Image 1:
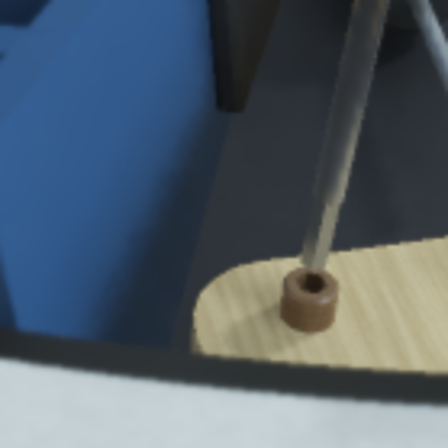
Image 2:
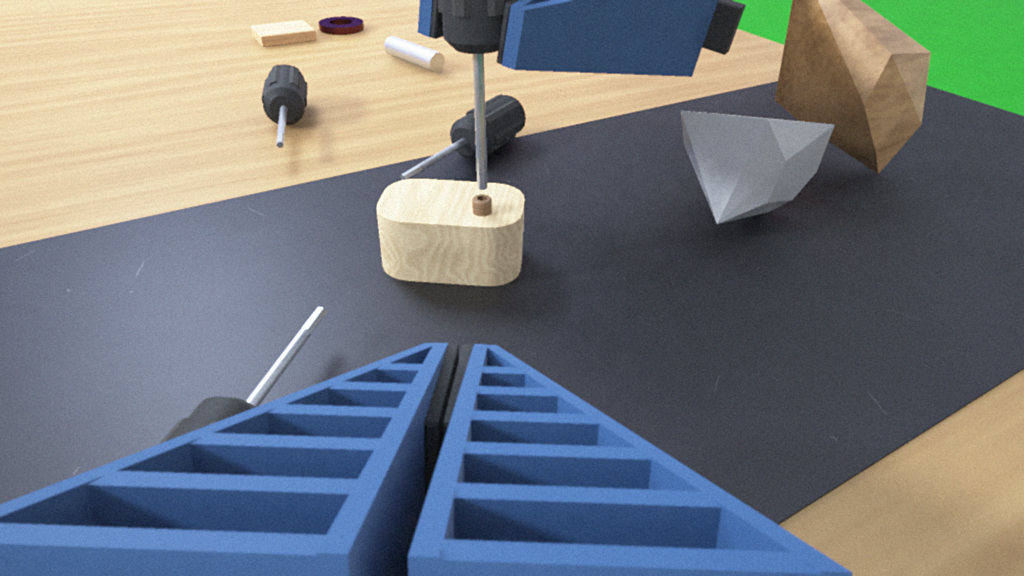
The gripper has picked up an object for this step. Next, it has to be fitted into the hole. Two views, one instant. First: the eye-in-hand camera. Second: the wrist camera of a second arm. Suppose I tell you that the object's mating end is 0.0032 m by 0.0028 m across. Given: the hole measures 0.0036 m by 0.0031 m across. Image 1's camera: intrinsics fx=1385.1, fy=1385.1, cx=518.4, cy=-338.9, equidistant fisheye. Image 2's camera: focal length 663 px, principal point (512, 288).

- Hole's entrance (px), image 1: (311, 282)
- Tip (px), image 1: (313, 261)
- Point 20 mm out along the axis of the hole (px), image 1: (330, 139)
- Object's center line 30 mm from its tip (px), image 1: (362, 41)
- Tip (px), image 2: (482, 188)
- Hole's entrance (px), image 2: (482, 198)
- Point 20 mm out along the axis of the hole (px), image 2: (482, 137)
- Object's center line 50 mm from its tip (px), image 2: (476, 15)
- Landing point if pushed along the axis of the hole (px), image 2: (482, 198)
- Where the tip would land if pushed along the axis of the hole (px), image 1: (310, 283)
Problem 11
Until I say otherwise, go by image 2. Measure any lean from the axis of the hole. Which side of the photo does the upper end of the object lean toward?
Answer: The left.
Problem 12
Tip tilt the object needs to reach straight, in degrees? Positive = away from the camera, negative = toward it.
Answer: +4°
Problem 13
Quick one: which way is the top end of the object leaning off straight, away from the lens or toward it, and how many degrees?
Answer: Away from the lens, 4°
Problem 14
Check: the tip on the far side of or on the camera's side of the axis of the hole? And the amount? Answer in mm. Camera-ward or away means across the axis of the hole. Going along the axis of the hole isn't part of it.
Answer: 0 mm
